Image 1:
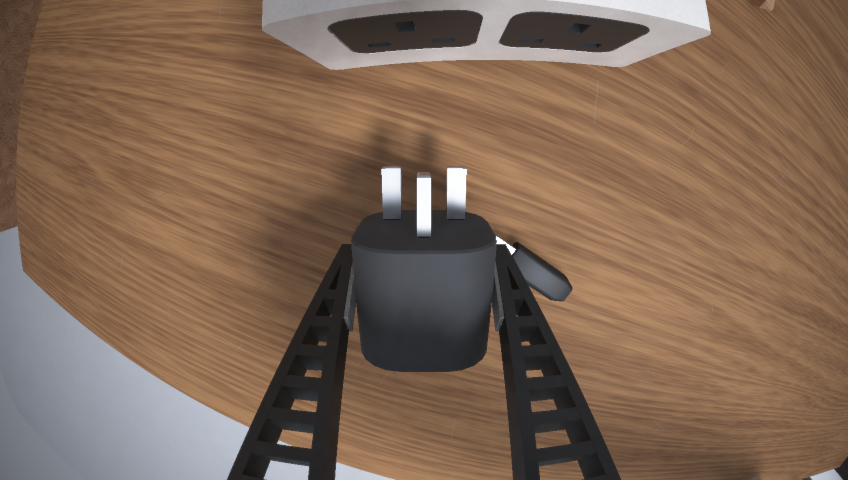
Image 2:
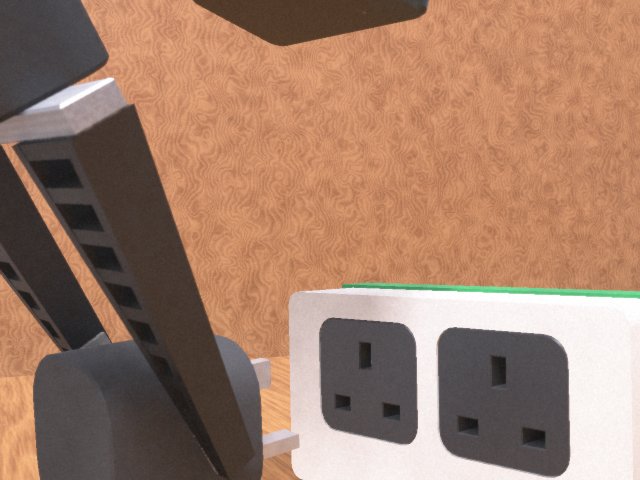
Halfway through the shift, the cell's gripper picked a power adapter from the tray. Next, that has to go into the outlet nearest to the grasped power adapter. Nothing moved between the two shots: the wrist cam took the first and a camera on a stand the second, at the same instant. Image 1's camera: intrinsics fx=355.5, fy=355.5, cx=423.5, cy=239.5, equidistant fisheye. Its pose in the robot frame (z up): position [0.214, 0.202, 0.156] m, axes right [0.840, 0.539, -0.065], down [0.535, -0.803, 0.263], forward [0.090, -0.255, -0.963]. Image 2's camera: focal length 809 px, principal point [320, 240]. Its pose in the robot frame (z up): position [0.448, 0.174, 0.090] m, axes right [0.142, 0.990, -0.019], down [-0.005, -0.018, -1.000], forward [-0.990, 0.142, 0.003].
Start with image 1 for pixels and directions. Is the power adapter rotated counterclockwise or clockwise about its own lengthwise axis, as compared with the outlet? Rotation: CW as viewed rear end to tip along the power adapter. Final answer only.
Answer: Clockwise
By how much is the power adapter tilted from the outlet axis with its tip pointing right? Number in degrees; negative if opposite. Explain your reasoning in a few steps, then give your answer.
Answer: Tip at [423, 170]
50 mm back along its center line: [423, 310]
If it were straight, that would be at [430, 315]
The difference has a component of 6.4 px left
At about 2.82 px/mm, that's 6.4 / 2.82 = 2.3 mm
Its rear end leans asin(2.3 / 50) = 3° that way, so its tip points right
So: 3
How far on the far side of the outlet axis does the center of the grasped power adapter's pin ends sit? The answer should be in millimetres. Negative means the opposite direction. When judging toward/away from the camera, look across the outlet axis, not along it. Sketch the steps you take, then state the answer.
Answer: Image 1: tip at [423, 170], outlet at [408, 34]
Image 2: tip at [268, 397], outlet at [365, 378]
Let g be the gap along the axis, d the offset away from image 1's camera, and s the offset to the right in image 1
s ≈ 2.7 mm
In image 1 it looks 41.7 mm out along the axis: 0.95 g + 0.31 d = 41.7
In image 2 it looks 0.0 mm across the axis (down is positive): 0.95 d + 0.32 s = 0.0
Solving: g = 44.2 mm, d = -0.9 mm
So: -0.9
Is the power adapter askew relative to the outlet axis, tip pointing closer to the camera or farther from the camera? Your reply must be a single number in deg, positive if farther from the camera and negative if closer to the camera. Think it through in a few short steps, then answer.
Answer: If it were straight, the power adapter would be seen about 94° from end-on
It's seen about 98° from end-on
Its rear end leans 98 - 94 = 4° farther from the camera, so its tip points closer to the camera
So: -4
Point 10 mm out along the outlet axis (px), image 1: [409, 63]
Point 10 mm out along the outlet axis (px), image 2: [344, 382]
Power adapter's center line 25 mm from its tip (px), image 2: [195, 416]
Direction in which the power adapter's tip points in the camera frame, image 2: [0.76, -0.08, 0.65]
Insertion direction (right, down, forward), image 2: [0.72, -0.01, 0.69]
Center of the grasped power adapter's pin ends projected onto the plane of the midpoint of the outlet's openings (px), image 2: [371, 377]
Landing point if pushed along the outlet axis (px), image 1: [417, 33]
